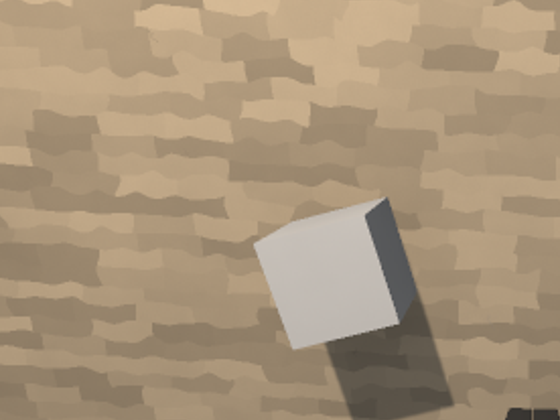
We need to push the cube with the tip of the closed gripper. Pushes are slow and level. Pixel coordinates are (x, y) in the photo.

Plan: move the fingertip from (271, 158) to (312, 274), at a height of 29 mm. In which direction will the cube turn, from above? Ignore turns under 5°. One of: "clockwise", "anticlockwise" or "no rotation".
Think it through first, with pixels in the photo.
In the photo, it goes mostly down.
The center of mass is at (342, 269).
The push's line passes left of the center of mass.
Pushing down, left of the center of mass, turns it counterclockwise.
Answer: anticlockwise
